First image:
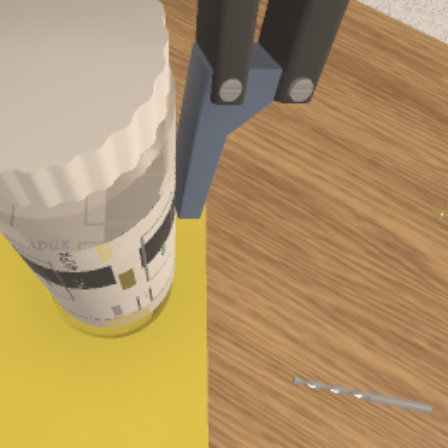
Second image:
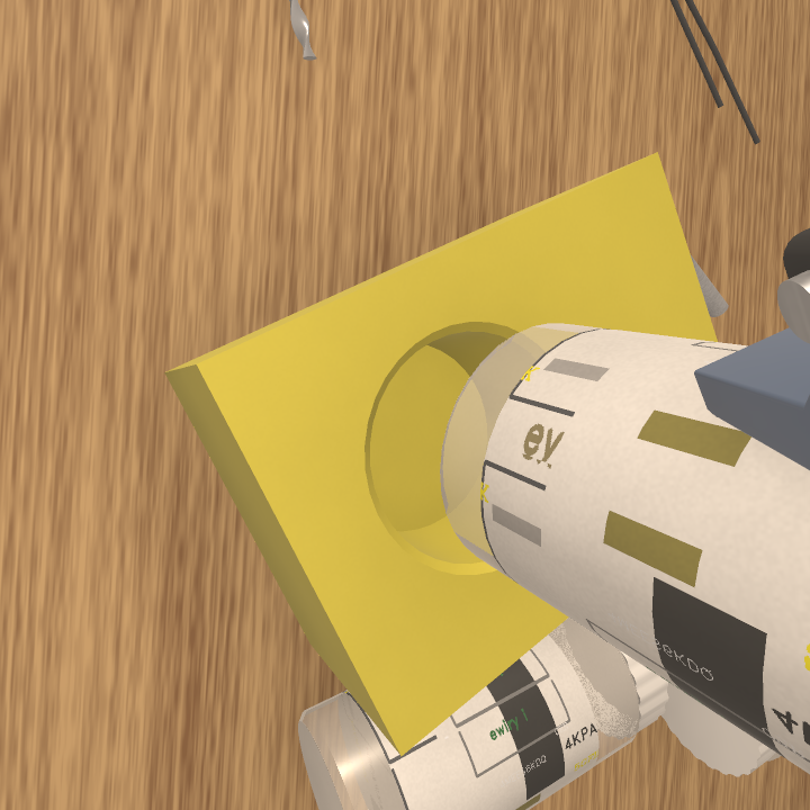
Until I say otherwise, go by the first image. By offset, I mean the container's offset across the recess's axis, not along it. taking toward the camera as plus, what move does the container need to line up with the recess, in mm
-3 mm
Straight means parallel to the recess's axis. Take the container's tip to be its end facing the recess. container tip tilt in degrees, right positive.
12
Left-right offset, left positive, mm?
-1 mm
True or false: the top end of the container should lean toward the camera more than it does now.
False
